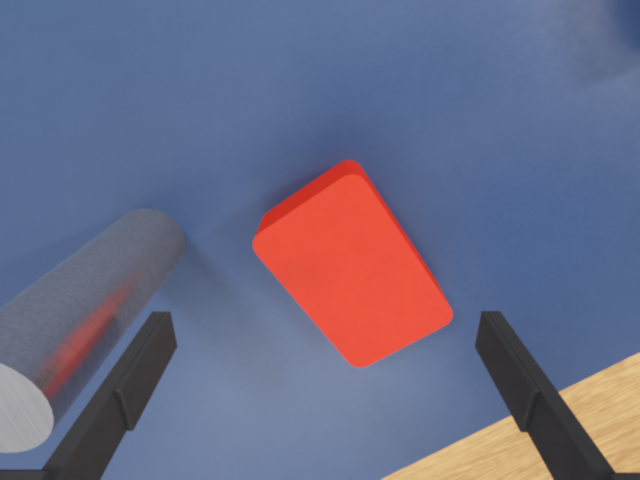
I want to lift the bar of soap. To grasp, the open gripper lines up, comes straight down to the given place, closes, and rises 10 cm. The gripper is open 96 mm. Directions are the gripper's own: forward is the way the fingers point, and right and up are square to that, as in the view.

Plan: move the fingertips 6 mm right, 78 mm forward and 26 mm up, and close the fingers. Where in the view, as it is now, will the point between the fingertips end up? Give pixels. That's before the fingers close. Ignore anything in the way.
(337, 180)

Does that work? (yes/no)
no

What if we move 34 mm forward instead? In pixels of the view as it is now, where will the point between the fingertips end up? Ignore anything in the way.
(325, 275)

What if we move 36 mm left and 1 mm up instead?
(210, 325)

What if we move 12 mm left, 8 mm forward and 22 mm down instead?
(293, 364)

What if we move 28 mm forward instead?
(325, 284)
